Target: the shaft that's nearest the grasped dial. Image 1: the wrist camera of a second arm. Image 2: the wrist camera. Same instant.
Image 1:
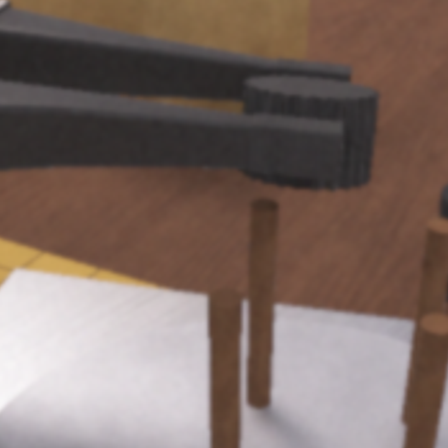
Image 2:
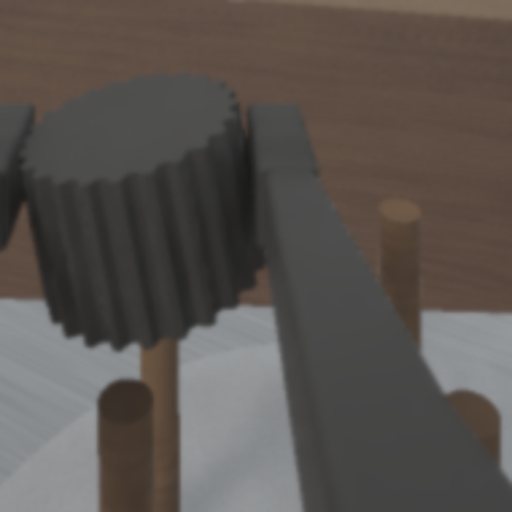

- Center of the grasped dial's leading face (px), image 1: (304, 173)
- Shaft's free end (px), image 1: (264, 205)
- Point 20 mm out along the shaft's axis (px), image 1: (268, 127)
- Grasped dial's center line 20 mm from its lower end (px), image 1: (312, 87)
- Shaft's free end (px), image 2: (125, 400)
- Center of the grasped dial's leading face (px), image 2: (157, 266)
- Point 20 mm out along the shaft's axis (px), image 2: (123, 243)
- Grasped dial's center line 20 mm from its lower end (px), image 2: (128, 123)
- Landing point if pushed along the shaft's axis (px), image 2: (158, 344)
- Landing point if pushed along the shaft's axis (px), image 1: (301, 215)

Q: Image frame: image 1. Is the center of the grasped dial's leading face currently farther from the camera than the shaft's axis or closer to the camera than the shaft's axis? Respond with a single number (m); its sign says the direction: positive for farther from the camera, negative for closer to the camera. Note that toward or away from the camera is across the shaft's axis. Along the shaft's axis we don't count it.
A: -0.0046

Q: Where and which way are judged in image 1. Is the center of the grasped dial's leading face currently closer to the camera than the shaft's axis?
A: Yes

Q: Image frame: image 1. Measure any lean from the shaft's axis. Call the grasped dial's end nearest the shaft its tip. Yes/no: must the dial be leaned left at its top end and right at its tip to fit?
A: yes

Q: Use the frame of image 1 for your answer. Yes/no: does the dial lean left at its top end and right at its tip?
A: no

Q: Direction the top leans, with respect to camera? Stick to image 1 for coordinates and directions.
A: Away from the camera.

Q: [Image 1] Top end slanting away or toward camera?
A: away

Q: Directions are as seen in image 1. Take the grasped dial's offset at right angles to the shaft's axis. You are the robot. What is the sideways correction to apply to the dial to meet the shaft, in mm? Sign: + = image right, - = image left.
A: -8.9 mm

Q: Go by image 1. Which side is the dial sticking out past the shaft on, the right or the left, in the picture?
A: right
